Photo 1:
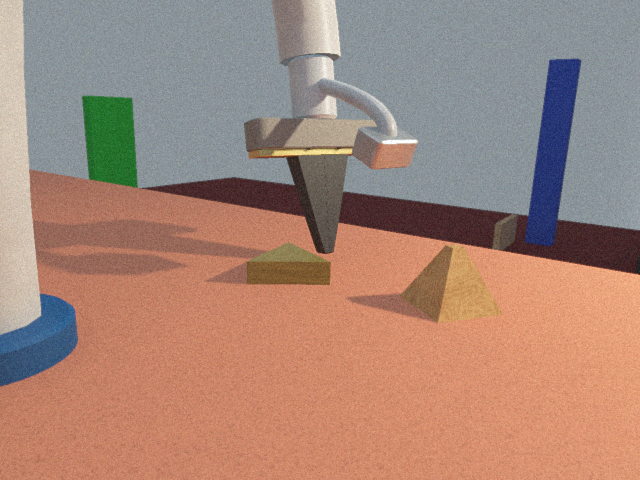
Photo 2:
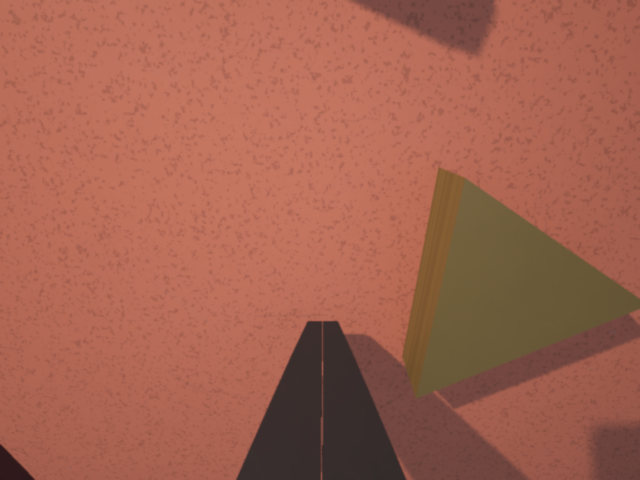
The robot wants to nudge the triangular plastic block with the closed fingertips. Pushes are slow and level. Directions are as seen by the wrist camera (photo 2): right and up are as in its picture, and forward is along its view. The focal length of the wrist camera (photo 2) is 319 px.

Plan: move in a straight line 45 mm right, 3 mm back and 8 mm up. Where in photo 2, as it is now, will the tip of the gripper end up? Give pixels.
[460, 313]

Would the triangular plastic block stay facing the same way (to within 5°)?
No
